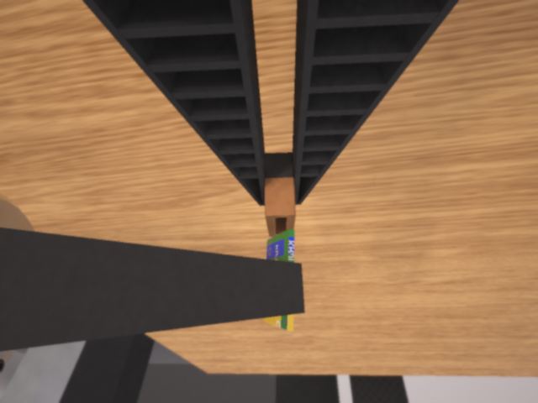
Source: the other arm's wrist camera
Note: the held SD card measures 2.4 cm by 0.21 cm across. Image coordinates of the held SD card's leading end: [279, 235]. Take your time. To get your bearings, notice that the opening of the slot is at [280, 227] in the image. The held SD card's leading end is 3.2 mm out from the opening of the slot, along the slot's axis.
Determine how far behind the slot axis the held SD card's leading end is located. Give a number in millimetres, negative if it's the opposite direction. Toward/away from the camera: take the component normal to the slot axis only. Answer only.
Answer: -1.1
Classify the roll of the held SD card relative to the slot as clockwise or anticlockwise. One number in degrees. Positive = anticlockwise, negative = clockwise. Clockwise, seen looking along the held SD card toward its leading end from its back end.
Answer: -21
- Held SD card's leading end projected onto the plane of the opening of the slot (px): [279, 226]
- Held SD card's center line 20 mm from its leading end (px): [278, 289]
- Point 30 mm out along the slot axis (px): [283, 309]
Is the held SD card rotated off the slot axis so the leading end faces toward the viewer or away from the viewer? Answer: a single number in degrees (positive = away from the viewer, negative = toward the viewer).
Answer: -2
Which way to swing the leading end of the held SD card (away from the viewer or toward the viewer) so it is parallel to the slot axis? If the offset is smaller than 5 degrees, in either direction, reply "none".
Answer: none
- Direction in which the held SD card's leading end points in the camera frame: [0.04, -0.95, 0.30]
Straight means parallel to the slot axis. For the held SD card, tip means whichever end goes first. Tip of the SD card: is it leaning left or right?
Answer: Right.
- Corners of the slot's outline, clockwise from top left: [274, 218], [286, 217], [285, 234], [276, 235]
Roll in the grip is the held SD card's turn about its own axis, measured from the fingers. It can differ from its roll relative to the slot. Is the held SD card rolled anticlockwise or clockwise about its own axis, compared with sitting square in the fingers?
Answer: Clockwise
